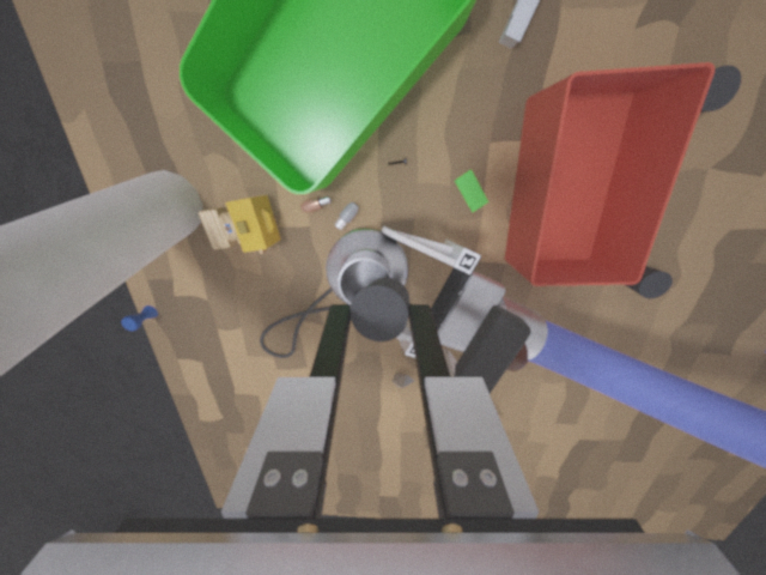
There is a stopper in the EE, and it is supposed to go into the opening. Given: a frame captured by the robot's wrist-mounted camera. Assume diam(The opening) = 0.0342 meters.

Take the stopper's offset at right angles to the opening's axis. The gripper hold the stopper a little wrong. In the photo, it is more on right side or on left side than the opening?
Right side
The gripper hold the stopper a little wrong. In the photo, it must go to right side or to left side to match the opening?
Left side
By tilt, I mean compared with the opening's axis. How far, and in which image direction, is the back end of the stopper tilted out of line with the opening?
11.3° to the left
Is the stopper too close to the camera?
No.
